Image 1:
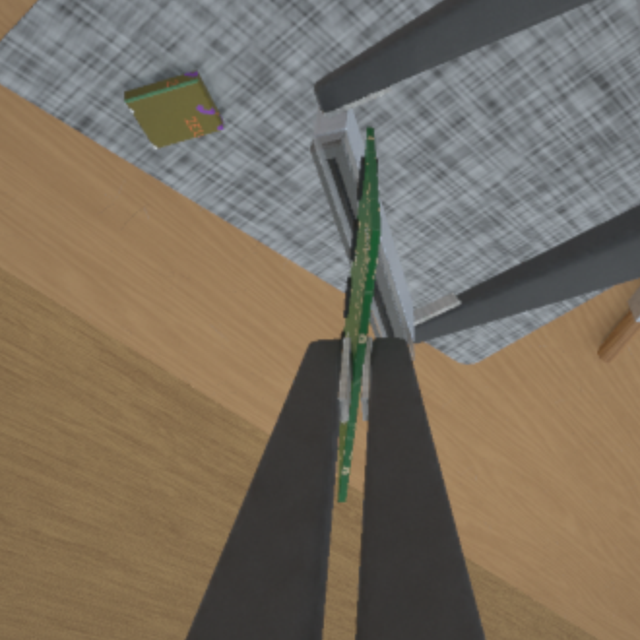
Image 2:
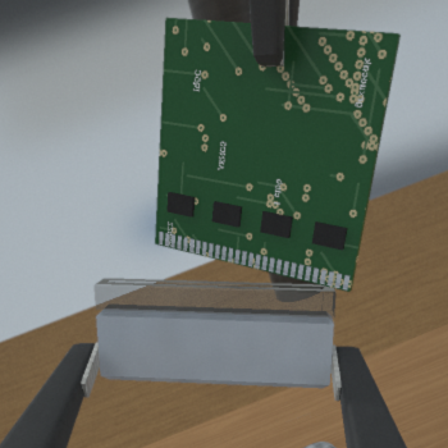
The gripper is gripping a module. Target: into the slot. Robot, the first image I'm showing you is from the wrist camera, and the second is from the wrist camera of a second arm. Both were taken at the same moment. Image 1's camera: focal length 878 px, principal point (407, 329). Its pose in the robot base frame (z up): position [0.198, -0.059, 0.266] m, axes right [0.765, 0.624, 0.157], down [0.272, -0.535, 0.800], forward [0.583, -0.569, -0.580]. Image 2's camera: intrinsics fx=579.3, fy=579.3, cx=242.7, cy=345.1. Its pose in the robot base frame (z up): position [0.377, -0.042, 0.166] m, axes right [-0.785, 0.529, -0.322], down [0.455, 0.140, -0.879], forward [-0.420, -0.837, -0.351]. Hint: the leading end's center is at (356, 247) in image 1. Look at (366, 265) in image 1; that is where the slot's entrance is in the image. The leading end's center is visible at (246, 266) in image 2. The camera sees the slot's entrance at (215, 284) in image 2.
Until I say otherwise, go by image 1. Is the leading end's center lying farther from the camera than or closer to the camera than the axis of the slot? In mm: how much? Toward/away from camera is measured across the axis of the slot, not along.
closer, 8 mm

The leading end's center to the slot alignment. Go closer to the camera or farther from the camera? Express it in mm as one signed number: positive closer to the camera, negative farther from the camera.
-8

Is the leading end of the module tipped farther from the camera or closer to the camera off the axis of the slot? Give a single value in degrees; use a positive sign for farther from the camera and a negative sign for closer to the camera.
+7

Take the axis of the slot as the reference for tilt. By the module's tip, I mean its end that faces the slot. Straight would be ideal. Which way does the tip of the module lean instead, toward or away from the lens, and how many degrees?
Away from the lens, 7°

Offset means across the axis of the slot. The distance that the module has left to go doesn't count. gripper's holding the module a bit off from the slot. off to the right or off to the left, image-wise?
to the left

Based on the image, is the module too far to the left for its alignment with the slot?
Yes

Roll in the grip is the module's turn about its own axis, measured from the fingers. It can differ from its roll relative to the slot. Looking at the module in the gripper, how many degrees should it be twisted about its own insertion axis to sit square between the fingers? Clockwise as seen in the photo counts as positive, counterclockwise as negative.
-10°

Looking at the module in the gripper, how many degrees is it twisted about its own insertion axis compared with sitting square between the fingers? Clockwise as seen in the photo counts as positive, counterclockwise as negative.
10°

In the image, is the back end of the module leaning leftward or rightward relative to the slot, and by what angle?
Rightward, 2°

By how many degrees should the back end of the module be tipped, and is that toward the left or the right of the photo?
2°, toward the left.

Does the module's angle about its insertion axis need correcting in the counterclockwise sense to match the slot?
Yes.

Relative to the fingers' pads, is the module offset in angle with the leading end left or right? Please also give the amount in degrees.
left, 3°
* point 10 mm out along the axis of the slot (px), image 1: (365, 288)
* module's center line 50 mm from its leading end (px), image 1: (357, 360)
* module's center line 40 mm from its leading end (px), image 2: (265, 102)
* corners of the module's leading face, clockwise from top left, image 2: (157, 245), (160, 244), (348, 290), (346, 291)
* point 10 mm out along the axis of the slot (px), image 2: (215, 247)
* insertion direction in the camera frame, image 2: [-0.01, 0.94, 0.33]
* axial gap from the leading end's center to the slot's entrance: 5 mm
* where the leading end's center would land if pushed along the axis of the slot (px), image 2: (246, 285)
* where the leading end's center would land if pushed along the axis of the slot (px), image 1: (357, 236)
